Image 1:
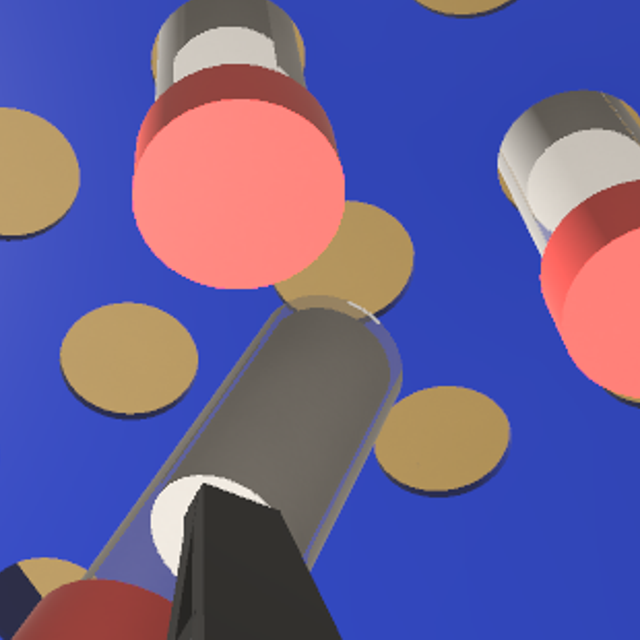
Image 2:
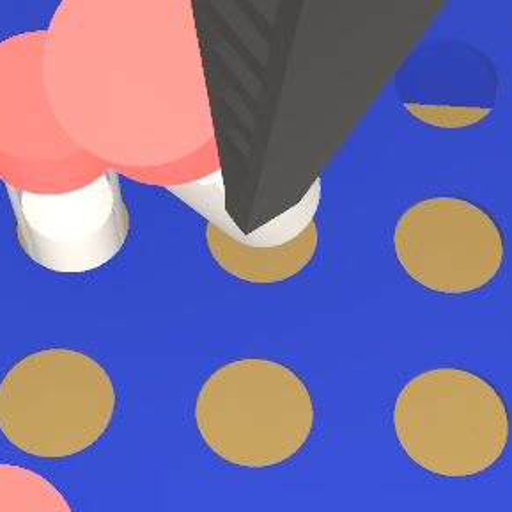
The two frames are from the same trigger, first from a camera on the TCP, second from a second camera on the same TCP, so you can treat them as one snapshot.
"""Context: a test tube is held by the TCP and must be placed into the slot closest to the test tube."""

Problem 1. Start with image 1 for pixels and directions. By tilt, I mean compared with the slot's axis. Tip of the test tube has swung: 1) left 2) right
2
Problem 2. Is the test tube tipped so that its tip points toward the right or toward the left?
Its tip points toward the right.
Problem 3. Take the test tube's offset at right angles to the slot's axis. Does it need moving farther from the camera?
No.
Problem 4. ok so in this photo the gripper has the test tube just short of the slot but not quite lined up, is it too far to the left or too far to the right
too far to the left
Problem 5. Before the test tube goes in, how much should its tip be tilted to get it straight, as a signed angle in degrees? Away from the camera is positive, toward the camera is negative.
-7°
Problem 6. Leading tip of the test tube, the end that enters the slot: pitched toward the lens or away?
Away
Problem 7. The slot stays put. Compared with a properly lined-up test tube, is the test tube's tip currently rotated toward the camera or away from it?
The tip is rotated 7° away from the camera.
